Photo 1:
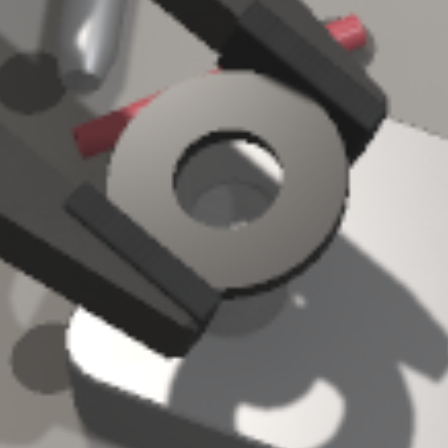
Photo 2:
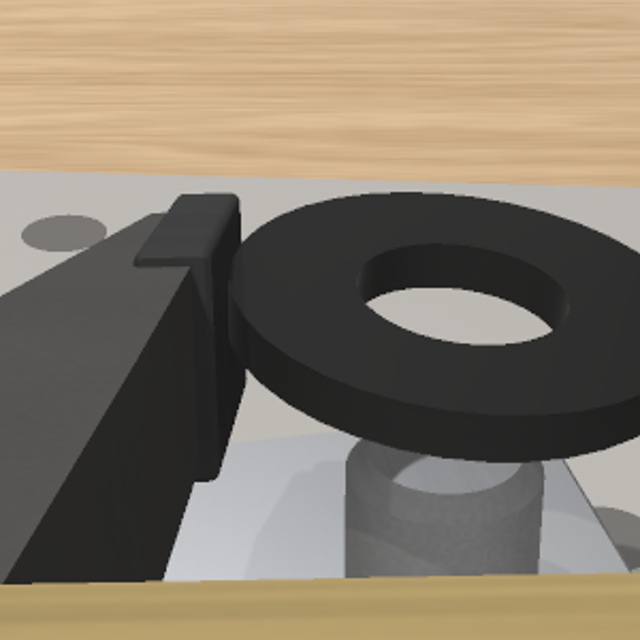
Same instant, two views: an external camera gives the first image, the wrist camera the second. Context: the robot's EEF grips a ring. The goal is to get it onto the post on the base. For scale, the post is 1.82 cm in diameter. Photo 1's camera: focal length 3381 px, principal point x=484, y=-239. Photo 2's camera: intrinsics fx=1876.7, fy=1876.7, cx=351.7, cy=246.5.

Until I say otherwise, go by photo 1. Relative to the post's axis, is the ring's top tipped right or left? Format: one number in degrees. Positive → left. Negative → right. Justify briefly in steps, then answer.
Bottom at x=230, y=190
10 mm back along its center line: x=224, y=163
If it were straight, that would be at x=227, y=159
The difference has a component of 3.6 px left
At about 5.96 px/mm, that's 3.6 / 5.96 = 0.6 mm
Its top leans asin(0.6 / 10) = 3° that way, so its bottom points right
So: 3
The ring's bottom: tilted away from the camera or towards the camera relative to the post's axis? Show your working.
If it were straight, the ring would be seen about 31° from end-on
It's seen about 27° from end-on
Its top leans 31 - 27 = 4° towards the camera, so its bottom points away from the camera
So: Away
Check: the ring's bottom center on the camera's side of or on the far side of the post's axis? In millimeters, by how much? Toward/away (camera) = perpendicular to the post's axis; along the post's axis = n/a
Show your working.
Photo 1: bottom at x=230, y=190, post at x=231, y=219
Photo 2: bottom at x=456, y=337, post at x=445, y=450
Let g be the gap along the axis, d the offset away from photo 1's camera, and s the offset to the right in photo 1
s ≈ 0.1 mm
In photo 1 it looks 4.9 mm out along the axis: 0.5 g + 0.87 d = 4.9
In photo 2 it looks 10.0 mm out along the axis: 0.84 g - 0.38 d + 0.38 s = 10.0
Solving: g = 11.4 mm, d = -0.9 mm
So: 0.9 mm to the camera's side
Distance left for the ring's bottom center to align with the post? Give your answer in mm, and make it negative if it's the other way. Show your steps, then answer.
Bottom at x=230, y=190, post at x=231, y=219
Gap along the axis ≈ 11.4 mm
Pushed straight on, it lands at x=232, y=223
Its miss has a component of 0.6 px right
Scale that way ≈ 5.78 px/mm
Offset = 0.6 / 5.78 = 0.1 mm
So: 0.1
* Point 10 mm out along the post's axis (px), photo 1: x=229, y=189
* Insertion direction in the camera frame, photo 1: [-0.02, 0.61, 0.79]
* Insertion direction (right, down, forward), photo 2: [-0.01, 0.90, 0.44]
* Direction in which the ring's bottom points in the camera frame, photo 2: [-0.10, 0.89, 0.44]
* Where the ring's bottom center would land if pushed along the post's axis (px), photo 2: x=451, y=446
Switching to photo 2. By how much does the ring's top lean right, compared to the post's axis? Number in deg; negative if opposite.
5
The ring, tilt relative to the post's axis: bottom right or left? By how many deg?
5 degrees left
